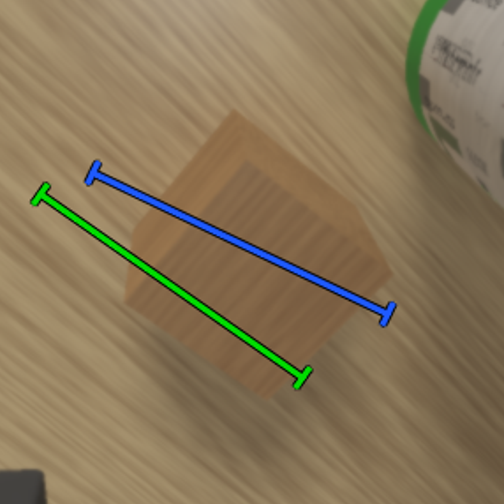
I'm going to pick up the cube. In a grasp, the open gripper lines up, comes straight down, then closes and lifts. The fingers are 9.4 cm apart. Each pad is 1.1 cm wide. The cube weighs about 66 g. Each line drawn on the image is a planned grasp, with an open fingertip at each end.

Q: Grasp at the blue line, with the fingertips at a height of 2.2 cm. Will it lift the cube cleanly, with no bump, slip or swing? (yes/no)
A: yes
